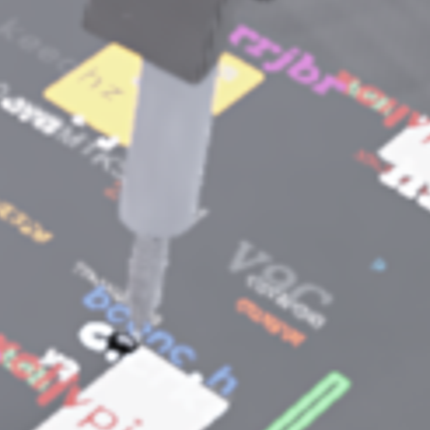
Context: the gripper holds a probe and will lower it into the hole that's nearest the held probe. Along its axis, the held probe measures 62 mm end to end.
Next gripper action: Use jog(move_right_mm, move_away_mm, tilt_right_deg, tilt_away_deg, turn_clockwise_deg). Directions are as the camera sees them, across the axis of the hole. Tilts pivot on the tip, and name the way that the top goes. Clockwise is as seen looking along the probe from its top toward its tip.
jog(-1.5, -0.4, 5, 1, 0)

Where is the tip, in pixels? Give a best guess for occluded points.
(137, 333)

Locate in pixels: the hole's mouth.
(121, 343)

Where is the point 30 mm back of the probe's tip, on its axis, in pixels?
(166, 152)

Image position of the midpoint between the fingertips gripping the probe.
(188, 1)

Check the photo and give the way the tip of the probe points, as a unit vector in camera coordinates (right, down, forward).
[0.05, 0.66, 0.75]

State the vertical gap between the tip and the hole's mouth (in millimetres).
1.9 mm

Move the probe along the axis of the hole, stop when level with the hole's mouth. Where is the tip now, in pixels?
(134, 344)

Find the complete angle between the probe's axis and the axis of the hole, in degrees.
5 deg

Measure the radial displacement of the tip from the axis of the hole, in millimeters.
1.5 mm
